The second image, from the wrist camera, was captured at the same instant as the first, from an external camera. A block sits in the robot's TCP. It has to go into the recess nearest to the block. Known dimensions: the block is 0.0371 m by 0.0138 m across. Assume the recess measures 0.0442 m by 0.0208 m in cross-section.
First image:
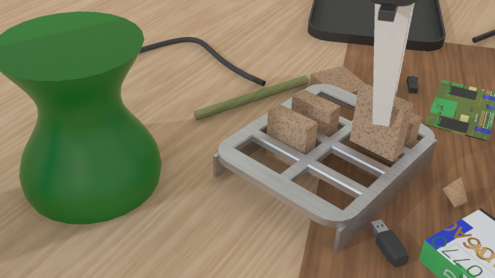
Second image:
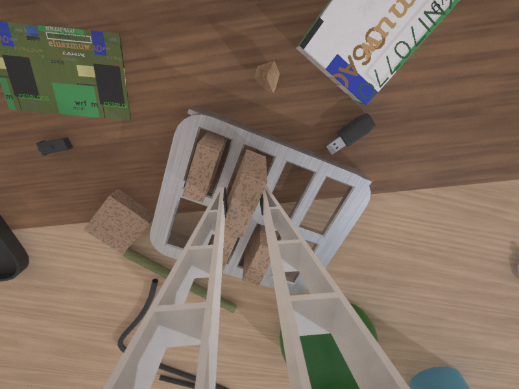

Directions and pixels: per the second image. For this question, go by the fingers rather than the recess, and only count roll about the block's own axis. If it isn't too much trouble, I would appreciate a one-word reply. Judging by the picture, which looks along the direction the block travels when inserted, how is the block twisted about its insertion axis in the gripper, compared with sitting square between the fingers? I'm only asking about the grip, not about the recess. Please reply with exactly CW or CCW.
CW

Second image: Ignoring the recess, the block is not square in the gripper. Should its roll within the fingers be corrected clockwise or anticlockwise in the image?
Anticlockwise

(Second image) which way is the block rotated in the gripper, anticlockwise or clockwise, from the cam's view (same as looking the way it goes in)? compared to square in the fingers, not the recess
clockwise

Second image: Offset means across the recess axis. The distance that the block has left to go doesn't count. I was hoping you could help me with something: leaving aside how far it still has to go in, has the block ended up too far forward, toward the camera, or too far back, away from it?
forward

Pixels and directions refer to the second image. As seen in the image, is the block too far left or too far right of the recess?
Too far left

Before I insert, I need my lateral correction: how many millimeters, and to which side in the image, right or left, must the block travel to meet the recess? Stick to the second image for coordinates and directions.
1.1 mm, right
